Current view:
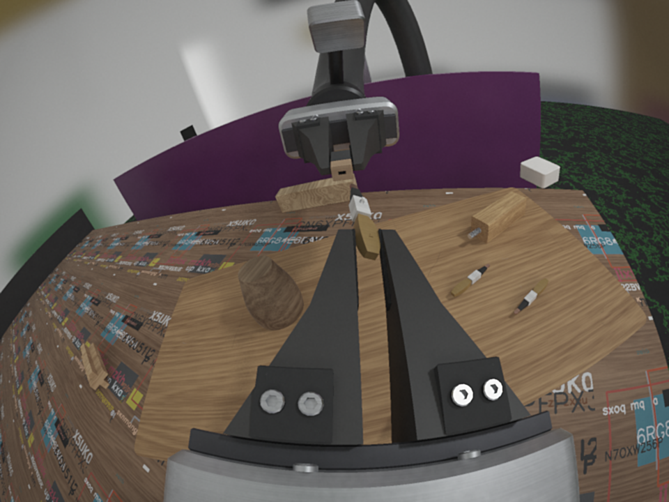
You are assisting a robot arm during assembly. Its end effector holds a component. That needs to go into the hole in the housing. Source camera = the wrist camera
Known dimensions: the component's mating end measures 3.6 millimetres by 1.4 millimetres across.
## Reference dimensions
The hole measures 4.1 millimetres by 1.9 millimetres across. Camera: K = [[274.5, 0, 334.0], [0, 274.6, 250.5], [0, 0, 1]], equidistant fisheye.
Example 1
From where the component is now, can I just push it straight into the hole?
No. Swing the component's rear end 4° left, pivoting on its tip. Twist it 28° counterclockwise, as seen from its rear end. Move the component 5.0 mm left and 4.1 mm towards the camera. Then slide it straight in.

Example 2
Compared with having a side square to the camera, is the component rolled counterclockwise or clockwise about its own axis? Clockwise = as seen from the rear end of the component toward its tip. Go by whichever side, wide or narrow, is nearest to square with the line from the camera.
clockwise

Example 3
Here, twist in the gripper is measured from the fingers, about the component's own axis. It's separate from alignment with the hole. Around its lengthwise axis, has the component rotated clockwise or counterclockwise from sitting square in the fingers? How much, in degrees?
Can't tell exactly from this view: probably between 27° clockwise and 11° counterclockwise. A closer look or another angle would help.
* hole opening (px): x=342, y=172
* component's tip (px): x=352, y=184
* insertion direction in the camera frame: [0.00, -0.65, 0.76]
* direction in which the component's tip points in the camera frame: [-0.07, -0.65, 0.75]
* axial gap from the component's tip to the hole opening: 7.0 mm
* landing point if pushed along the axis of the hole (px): x=352, y=178
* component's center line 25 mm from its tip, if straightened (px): x=356, y=210
